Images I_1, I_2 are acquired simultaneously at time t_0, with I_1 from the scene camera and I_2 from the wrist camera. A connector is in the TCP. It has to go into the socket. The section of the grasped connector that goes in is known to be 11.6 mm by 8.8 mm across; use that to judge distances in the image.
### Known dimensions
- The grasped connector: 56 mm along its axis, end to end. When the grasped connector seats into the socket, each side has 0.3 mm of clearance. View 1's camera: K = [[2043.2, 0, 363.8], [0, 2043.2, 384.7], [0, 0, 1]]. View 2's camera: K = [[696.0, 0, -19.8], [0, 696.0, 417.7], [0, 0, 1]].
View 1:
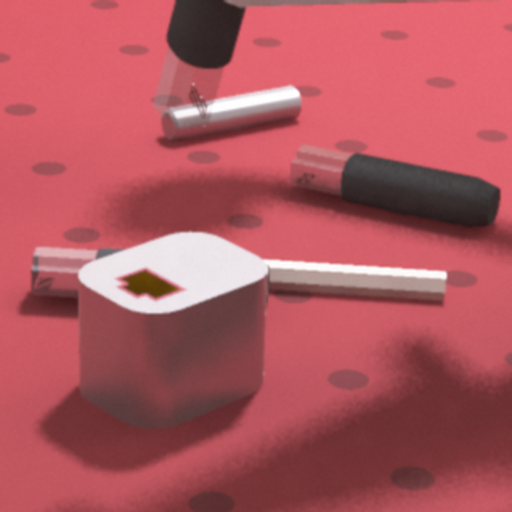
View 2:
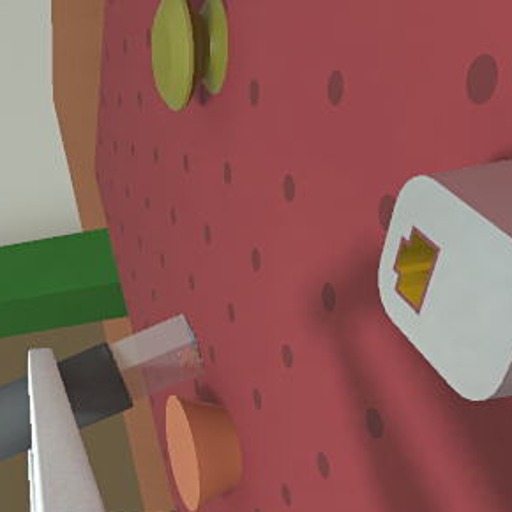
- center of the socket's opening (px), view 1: (150, 284)
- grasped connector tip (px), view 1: (181, 111)
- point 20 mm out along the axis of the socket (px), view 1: (151, 199)
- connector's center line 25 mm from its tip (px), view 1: (209, 7)
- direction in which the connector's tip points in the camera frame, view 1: [-0.28, 0.74, 0.61]
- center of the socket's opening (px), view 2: (416, 270)
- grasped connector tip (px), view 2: (194, 343)
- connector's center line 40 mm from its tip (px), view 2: (4, 422)
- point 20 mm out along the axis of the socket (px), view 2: (306, 289)
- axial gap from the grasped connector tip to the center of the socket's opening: 0.0413 m
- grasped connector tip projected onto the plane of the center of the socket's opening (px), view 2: (415, 306)
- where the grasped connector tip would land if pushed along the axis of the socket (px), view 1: (178, 290)
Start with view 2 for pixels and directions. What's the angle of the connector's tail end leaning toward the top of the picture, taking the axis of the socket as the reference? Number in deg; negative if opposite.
-14
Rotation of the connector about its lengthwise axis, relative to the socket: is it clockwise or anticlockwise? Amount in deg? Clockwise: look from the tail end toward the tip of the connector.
clockwise, 14°
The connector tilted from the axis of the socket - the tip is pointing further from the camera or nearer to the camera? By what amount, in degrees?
nearer, 8°
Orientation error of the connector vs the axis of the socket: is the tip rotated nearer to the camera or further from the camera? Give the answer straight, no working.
nearer
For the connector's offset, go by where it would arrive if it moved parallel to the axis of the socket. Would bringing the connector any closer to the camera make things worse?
No
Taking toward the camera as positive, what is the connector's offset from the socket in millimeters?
-1.6 mm
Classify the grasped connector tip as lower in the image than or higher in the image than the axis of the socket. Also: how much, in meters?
lower, 0.0065 m
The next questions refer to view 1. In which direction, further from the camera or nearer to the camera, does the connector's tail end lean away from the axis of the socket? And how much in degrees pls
nearer, 11°
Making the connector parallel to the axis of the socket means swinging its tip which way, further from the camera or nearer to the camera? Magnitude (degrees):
nearer, 11°
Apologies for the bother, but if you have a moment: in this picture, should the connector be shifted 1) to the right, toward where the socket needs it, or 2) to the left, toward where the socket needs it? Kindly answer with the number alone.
2
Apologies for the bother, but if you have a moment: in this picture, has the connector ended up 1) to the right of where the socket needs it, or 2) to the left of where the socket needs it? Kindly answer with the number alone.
1
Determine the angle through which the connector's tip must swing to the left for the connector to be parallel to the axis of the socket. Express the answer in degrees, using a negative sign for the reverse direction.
-12
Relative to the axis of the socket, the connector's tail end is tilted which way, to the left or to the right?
right
